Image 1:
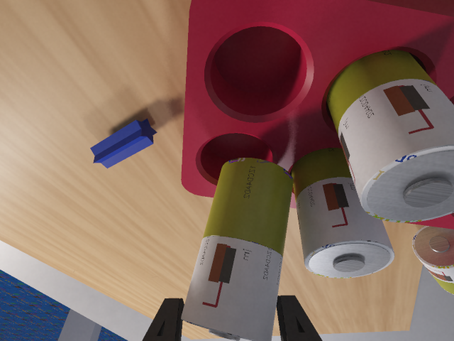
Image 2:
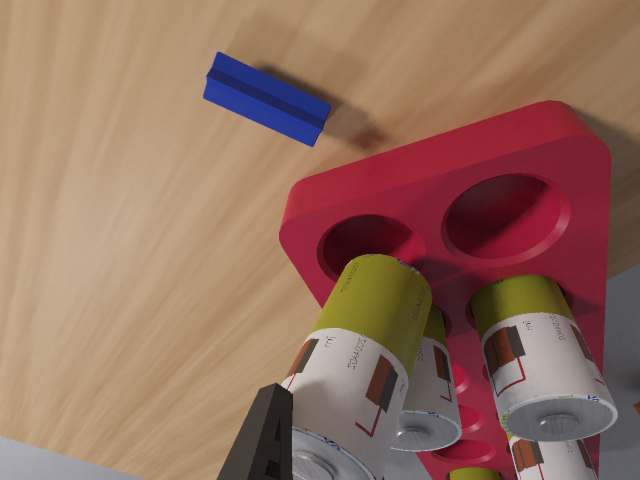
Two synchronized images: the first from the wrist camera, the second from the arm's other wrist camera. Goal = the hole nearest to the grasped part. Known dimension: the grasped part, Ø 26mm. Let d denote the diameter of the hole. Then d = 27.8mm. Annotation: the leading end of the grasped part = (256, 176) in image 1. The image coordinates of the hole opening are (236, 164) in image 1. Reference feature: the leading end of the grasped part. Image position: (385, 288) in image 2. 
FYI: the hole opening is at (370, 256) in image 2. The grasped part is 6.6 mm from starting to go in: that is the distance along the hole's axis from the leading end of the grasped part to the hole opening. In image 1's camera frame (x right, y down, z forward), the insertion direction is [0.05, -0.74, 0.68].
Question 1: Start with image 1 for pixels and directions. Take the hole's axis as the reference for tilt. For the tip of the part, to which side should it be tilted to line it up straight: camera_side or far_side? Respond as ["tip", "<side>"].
["tip", "far_side"]
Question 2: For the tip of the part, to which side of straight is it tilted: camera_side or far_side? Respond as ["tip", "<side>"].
["tip", "camera_side"]
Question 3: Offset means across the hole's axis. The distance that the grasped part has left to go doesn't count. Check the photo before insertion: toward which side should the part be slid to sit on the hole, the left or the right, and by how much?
The left, 7.6 mm
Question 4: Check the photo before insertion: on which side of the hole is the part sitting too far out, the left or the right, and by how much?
The right, 7.6 mm
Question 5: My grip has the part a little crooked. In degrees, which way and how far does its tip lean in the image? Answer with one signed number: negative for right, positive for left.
-11°
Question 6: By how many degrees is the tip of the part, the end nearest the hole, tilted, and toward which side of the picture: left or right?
11° to the right
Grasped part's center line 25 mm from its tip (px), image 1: (242, 244)
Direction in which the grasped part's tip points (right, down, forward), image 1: [0.23, -0.86, 0.45]
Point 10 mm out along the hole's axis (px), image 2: (370, 282)
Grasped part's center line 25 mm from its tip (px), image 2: (356, 360)
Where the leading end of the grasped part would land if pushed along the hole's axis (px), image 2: (385, 272)
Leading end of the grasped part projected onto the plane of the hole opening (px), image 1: (256, 163)
